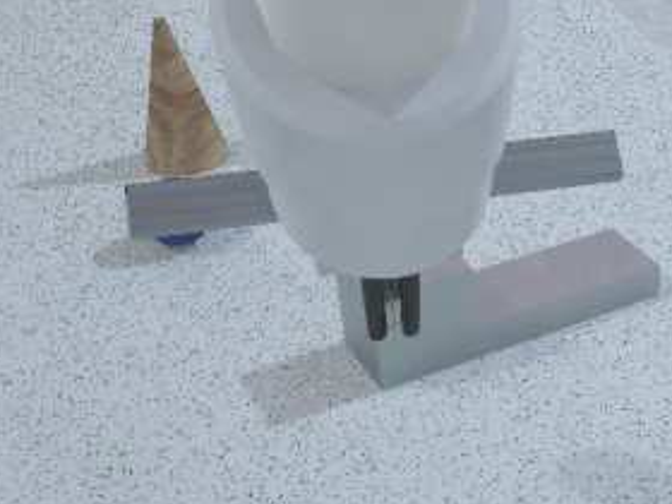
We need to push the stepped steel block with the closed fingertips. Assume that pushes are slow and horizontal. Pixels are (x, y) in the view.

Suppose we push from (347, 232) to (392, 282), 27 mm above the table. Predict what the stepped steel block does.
It slides, and turns counterclockwise by about 25° (seen from above).
